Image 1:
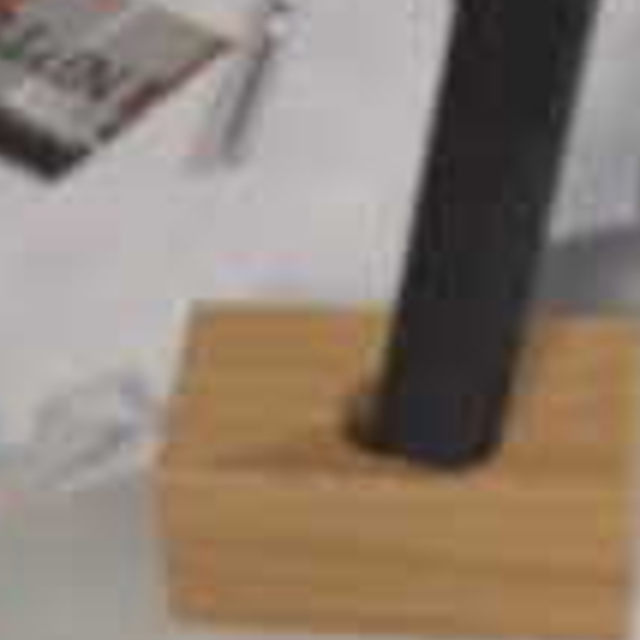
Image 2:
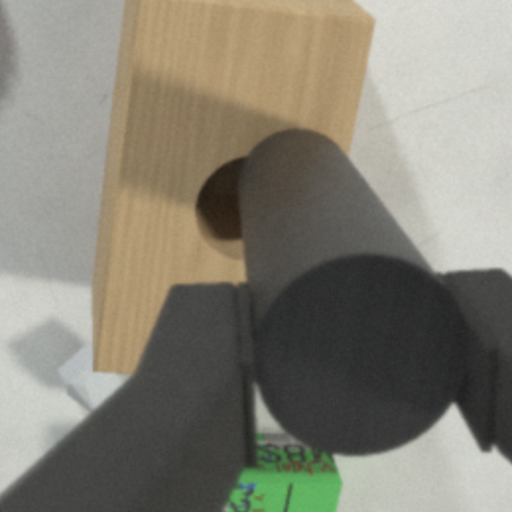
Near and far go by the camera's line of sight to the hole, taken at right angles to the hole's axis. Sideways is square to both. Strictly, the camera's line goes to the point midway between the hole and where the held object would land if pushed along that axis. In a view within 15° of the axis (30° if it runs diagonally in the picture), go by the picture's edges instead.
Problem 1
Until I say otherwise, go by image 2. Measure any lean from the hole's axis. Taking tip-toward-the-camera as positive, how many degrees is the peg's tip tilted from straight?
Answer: -13.9 degrees
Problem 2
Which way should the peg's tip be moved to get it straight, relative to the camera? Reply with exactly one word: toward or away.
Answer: toward
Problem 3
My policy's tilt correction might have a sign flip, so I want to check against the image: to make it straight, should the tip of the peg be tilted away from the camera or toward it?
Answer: The tip should be tilted toward the camera.
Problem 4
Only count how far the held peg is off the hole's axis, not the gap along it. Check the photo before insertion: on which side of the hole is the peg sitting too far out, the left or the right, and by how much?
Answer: The right, 8.9 mm
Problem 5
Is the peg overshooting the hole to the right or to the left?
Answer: right
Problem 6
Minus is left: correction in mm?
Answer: -8.9 mm
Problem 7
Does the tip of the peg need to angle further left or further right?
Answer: Further left
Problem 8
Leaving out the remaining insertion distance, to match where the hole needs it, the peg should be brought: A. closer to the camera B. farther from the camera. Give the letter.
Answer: B
